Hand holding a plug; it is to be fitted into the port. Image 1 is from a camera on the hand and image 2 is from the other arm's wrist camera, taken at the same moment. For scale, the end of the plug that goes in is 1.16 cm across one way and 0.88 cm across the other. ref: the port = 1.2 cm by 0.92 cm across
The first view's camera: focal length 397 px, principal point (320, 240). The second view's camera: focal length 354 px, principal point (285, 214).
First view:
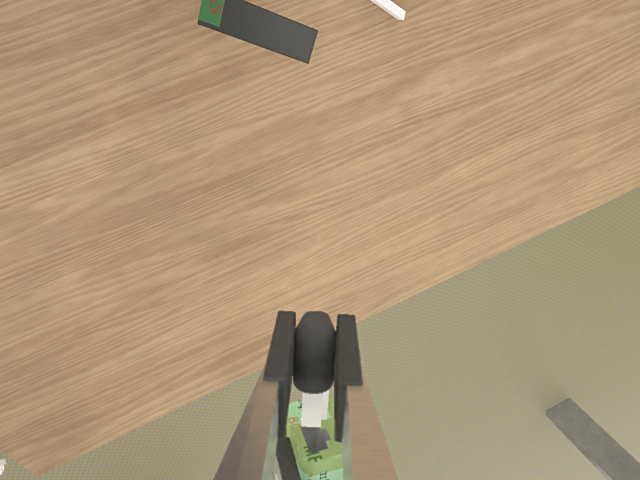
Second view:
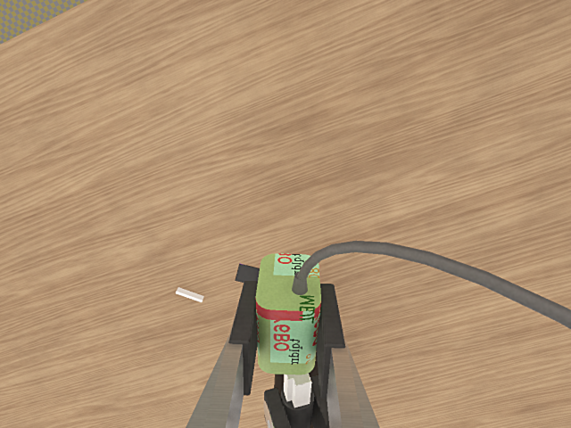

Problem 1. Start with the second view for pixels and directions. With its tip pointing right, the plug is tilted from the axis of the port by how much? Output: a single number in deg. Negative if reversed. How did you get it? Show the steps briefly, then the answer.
Tip at (299, 371)
30 mm back along its center line: (296, 413)
If it were straight, that would be at (296, 413)
The difference has a component of 0.0 px left
At about 2.25 px/mm, that's 0.0 / 2.25 = 0.0 mm
Its back end leans asin(0.0 / 30) = 0° that way
=> 0

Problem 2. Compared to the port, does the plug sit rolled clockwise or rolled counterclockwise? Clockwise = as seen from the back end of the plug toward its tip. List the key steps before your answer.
Across its tip, its midline runs from (288, 373) to (309, 368)
Matched to the port, that would run from (288, 370) to (310, 371)
So it's rolled about 18° clockwise
=> clockwise

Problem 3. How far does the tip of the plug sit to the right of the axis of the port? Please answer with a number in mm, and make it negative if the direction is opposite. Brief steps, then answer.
Tip at (299, 371), port at (296, 352)
Gap along the axis ≈ 11.5 mm
Pushed straight in, it lands at (300, 352)
Its miss has a component of 4.1 px right
Scale that way ≈ 2.6 px/mm
Offset = 4.1 / 2.6 = 1.6 mm
=> 1.6
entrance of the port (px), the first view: (314, 437)
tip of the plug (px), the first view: (311, 414)
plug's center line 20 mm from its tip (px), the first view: (313, 368)
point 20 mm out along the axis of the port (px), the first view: (316, 394)
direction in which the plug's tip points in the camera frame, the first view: [-0.05, 0.93, 0.37]
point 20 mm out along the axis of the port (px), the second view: (294, 383)
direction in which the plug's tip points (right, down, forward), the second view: [0.02, -0.85, -0.52]
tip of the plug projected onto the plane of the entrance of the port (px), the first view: (309, 438)
